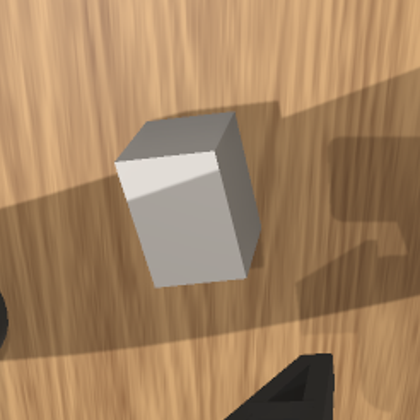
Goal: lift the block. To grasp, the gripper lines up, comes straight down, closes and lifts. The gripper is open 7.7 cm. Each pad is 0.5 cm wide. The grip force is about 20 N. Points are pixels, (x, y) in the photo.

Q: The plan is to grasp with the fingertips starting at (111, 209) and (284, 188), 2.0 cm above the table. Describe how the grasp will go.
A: It's held firmly, and lifts cleanly.
